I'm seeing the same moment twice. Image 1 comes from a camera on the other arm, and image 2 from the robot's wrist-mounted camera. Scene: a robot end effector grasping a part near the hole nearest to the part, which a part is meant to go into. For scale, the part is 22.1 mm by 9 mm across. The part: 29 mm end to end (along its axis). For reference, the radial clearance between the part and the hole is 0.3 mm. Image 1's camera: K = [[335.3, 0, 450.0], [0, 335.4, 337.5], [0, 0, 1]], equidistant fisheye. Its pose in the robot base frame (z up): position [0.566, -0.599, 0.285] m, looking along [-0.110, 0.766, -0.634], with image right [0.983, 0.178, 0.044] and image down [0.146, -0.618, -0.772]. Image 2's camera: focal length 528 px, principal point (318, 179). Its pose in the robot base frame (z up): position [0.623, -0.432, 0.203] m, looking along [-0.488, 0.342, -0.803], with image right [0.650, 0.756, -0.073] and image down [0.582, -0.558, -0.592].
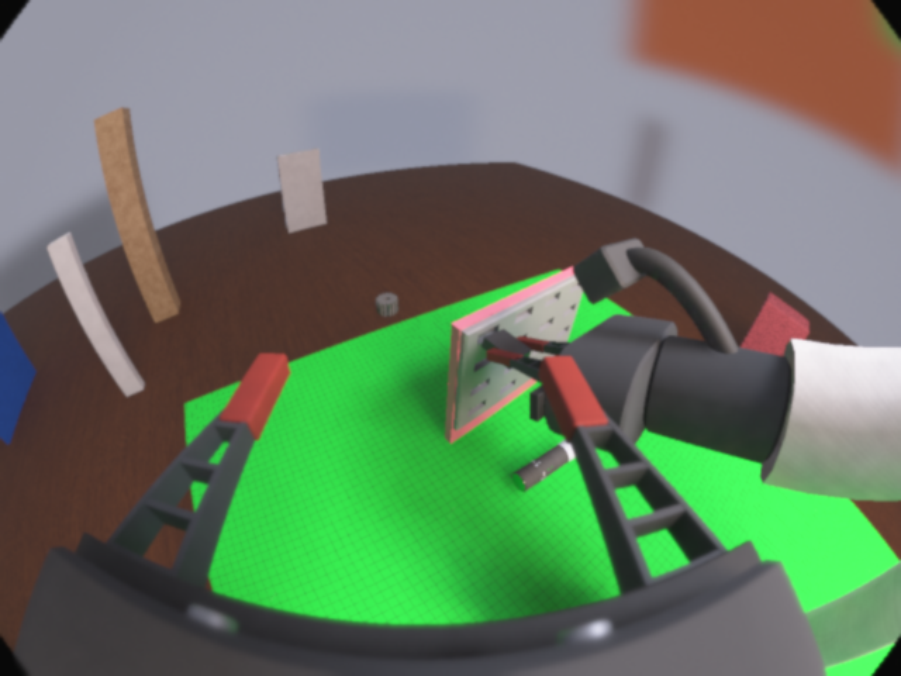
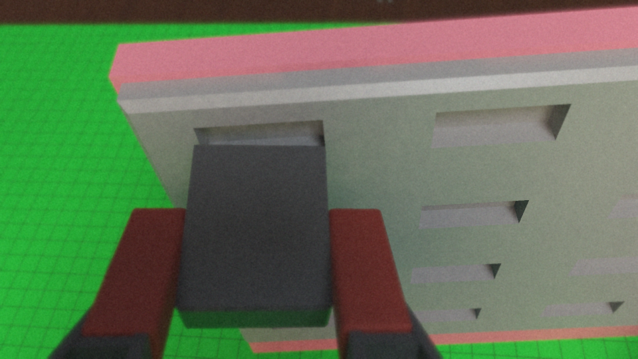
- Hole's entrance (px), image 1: (488, 334)
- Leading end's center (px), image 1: (492, 337)
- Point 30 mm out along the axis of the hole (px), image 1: (518, 355)
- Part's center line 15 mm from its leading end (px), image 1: (506, 348)
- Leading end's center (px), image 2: (261, 158)
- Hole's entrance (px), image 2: (262, 141)
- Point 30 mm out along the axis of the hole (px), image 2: (252, 297)
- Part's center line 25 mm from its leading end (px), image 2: (256, 294)
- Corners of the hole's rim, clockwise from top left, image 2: (193, 128), (322, 119), (326, 154), (206, 162)
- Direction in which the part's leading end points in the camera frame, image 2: [-0.03, -0.84, 0.54]
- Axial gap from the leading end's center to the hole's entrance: 4 mm
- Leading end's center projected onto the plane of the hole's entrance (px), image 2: (261, 141)
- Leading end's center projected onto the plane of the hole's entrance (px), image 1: (488, 334)

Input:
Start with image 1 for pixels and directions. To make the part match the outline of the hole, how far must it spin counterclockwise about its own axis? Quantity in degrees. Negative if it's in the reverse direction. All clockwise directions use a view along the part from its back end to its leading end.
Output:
8

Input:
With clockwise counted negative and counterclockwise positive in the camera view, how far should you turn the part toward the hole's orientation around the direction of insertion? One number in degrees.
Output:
+8°

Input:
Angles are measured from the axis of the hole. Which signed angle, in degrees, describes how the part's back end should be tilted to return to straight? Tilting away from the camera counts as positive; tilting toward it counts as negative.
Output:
-3°

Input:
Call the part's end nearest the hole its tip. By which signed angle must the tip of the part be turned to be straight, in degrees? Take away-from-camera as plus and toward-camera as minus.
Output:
+3°

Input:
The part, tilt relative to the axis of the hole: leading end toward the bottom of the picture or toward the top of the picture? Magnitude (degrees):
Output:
Up, 2°

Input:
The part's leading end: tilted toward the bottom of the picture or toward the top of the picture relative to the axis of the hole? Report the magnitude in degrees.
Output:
Up, 2°

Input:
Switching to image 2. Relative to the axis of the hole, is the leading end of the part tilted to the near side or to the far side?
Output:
Near side

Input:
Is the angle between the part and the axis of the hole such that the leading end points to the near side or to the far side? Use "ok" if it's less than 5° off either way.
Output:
ok
